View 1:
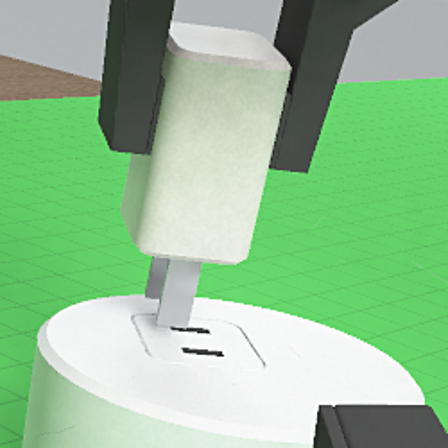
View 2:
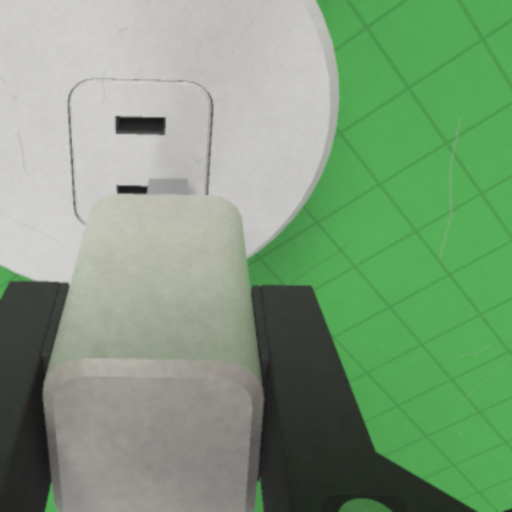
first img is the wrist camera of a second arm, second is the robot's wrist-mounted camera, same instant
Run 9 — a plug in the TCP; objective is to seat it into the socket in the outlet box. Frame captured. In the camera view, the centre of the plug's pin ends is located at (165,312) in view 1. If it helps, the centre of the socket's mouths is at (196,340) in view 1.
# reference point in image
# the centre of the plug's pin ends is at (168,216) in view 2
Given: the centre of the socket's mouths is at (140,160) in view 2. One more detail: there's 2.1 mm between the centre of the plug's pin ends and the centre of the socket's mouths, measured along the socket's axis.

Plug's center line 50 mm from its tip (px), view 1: (217,68)
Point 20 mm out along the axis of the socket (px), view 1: (213,241)
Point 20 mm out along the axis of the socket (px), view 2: (134,230)
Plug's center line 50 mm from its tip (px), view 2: (155,426)
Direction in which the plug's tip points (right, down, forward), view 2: [0.03, -0.48, 0.88]
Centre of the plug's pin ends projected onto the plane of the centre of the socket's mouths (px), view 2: (168,209)
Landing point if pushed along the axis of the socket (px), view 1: (163,322)

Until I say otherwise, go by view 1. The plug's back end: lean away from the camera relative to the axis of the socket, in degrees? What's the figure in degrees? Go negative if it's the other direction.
-6

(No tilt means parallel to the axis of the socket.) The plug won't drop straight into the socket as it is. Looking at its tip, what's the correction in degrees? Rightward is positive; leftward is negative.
+2°

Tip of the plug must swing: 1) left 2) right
2

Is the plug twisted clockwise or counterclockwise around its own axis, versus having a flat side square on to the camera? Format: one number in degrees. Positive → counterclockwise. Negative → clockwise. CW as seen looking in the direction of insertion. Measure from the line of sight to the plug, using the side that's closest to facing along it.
+15

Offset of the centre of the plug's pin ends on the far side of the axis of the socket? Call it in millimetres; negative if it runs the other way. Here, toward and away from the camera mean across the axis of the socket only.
+8

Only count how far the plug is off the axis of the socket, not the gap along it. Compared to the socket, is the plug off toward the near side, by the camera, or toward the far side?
Toward the far side, 8 mm.

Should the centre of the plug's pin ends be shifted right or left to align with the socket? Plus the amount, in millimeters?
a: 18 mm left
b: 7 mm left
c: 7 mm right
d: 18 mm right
c

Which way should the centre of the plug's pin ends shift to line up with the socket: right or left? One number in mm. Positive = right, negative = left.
+7

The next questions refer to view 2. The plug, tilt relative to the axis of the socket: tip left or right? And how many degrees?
Right, 1°

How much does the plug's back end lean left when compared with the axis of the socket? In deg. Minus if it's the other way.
+1
